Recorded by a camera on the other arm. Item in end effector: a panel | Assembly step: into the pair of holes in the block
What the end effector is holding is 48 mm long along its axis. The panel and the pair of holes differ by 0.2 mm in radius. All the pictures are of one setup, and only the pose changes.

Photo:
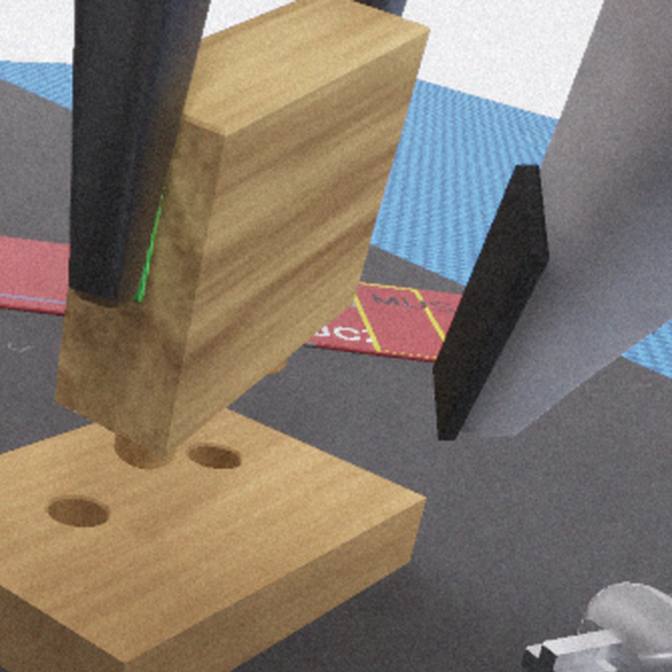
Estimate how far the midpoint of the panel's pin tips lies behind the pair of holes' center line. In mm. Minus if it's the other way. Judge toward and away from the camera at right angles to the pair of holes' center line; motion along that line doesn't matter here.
-2.4

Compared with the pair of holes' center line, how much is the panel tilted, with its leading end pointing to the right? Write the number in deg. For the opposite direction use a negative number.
-2

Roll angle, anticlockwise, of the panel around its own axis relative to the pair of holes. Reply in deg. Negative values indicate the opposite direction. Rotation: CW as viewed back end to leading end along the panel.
9
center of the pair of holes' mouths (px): (150, 481)
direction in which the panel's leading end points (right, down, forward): [-0.13, 0.77, 0.62]

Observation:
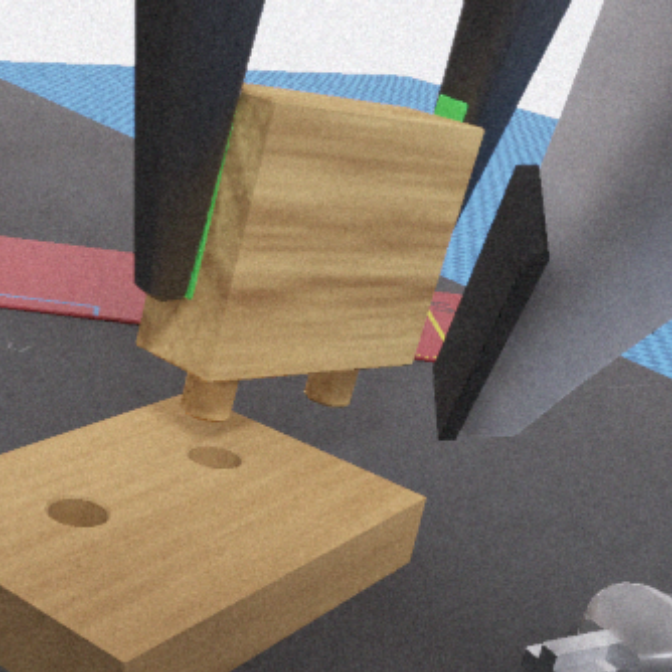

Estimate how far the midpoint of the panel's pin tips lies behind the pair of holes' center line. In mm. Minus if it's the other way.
29.5

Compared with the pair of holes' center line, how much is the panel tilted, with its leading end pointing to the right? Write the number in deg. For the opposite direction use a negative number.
-4

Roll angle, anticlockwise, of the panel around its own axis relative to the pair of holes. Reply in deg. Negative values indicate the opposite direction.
-8
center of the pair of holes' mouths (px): (150, 481)
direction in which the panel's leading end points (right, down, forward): [-0.20, 0.90, 0.38]

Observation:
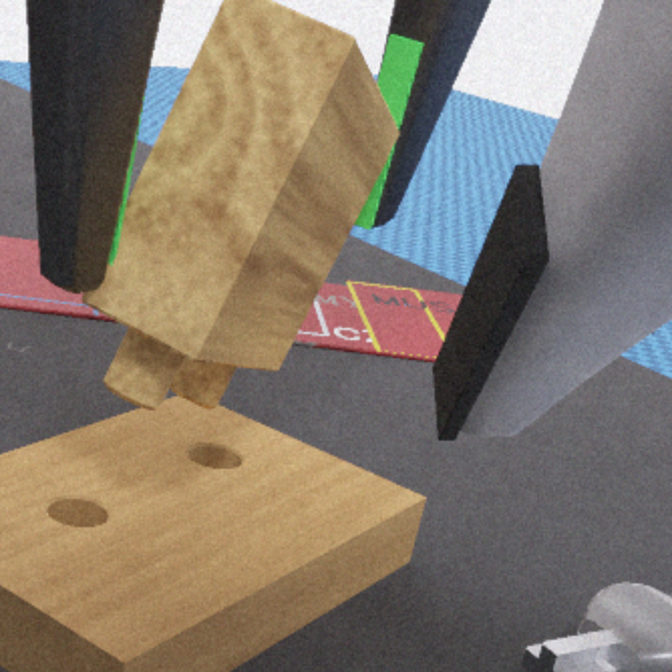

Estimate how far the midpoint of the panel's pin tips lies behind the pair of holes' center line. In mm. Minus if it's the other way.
0.1

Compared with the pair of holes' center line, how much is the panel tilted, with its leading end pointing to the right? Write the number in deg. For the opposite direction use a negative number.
-18

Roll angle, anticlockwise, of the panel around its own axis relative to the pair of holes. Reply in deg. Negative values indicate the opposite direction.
18
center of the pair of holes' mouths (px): (150, 481)
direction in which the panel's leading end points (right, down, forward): [-0.44, 0.88, 0.20]

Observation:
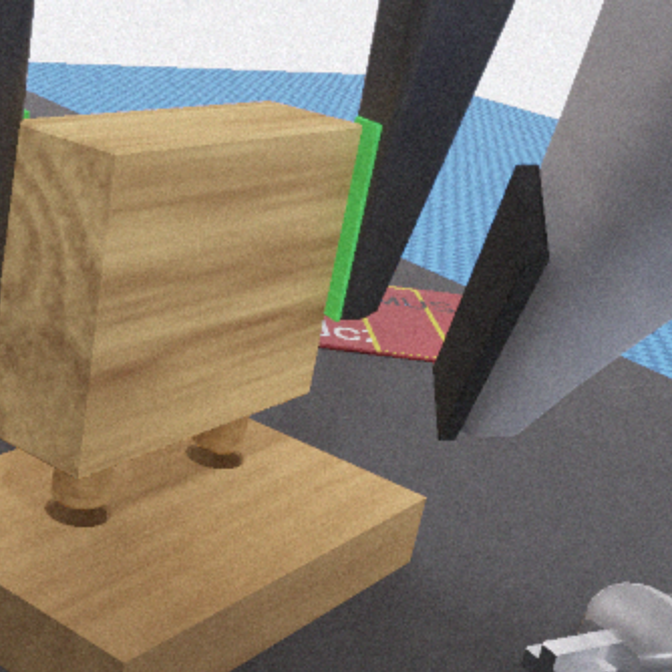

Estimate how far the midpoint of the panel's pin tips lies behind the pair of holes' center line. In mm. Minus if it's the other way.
0.0

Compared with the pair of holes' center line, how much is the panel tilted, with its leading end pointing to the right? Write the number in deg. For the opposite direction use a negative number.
0

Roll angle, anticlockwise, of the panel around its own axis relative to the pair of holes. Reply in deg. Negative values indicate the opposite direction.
0
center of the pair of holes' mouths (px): (150, 481)
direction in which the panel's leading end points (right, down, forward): [-0.12, 0.89, 0.45]

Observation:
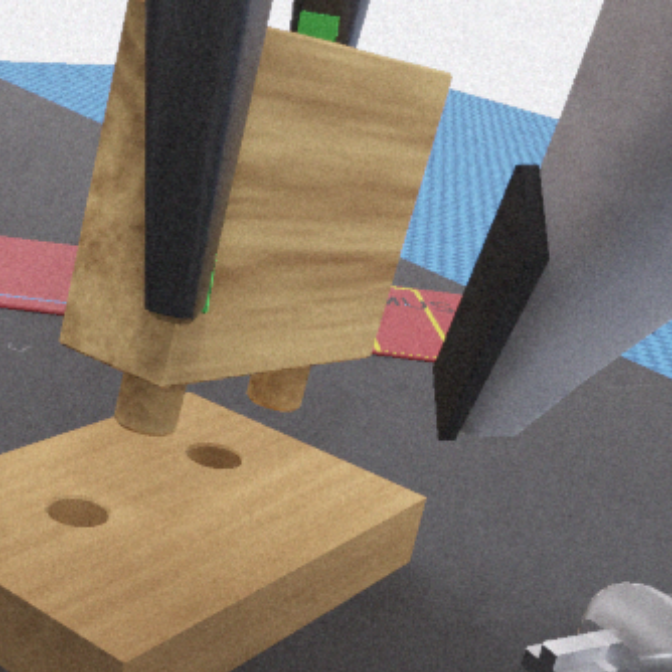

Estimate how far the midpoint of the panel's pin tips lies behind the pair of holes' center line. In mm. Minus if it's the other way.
-4.7

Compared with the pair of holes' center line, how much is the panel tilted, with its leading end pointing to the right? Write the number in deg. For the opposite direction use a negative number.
-5

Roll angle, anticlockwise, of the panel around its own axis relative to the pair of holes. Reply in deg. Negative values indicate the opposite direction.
1
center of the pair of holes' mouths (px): (150, 481)
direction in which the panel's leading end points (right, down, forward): [-0.21, 0.91, 0.35]

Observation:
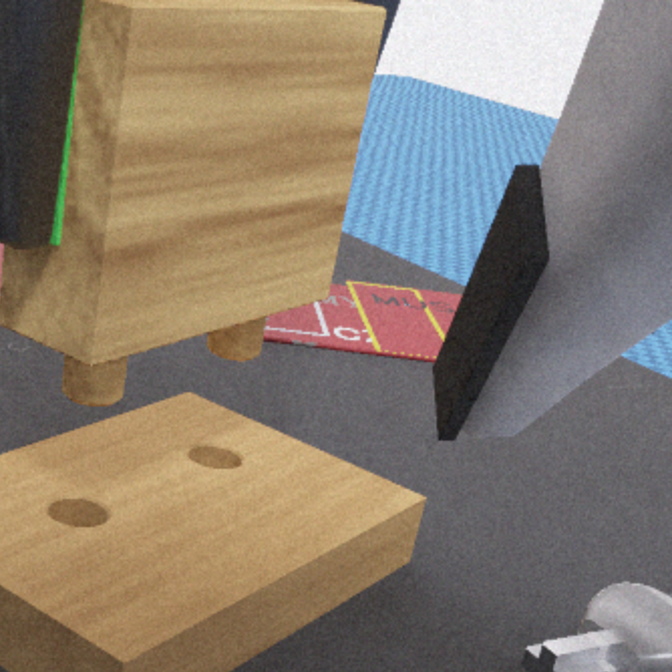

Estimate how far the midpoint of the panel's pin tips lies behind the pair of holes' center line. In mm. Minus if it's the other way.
0.0

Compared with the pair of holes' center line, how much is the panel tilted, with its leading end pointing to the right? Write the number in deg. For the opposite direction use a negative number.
0

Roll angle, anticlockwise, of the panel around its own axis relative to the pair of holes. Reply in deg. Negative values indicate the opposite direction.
0
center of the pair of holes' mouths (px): (150, 481)
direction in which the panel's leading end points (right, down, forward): [-0.12, 0.89, 0.45]

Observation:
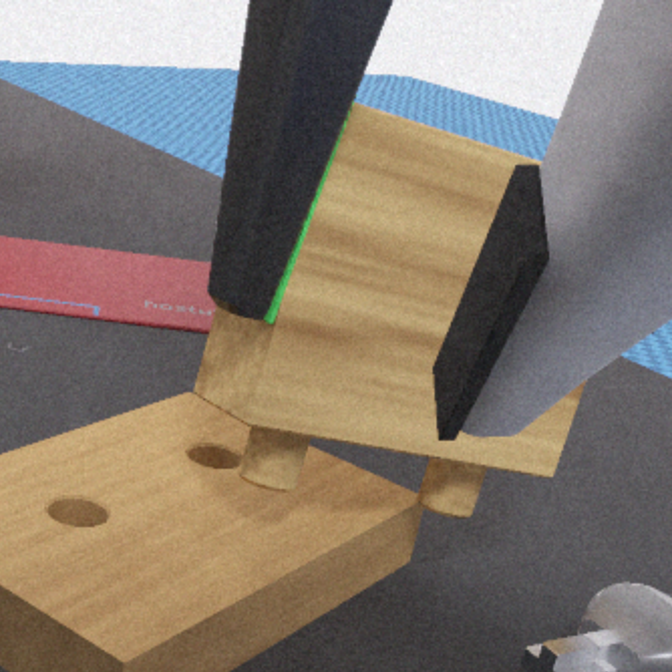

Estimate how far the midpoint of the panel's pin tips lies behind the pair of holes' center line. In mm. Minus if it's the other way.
-1.0

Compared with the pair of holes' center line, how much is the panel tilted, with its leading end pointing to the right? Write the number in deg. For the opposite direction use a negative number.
-5

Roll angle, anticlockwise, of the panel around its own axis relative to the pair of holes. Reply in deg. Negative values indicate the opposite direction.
-28
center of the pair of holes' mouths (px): (150, 481)
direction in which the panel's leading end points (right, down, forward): [-0.24, 0.94, 0.23]

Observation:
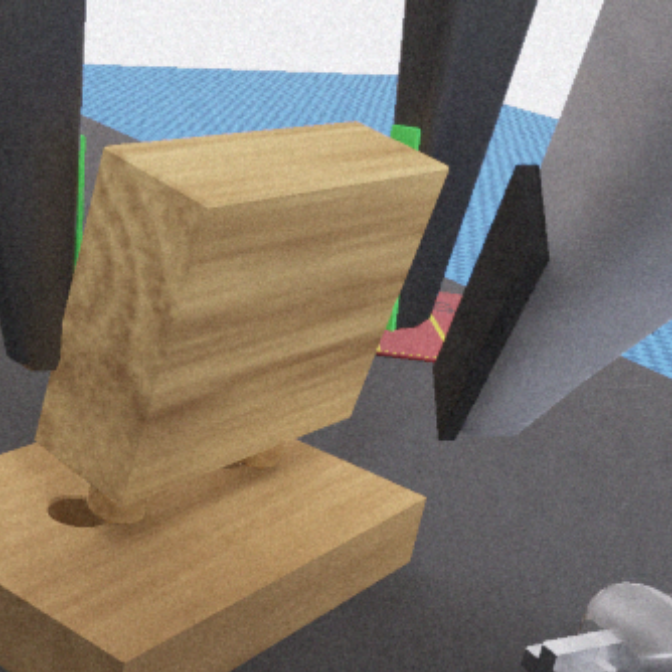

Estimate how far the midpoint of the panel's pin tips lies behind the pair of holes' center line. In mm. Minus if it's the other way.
-0.3

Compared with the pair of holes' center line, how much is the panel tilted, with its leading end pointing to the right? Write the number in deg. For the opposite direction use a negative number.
-7

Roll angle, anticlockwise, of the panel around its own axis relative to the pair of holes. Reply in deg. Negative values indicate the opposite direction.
-1
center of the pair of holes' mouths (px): (150, 481)
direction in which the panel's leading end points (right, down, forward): [-0.24, 0.81, 0.54]
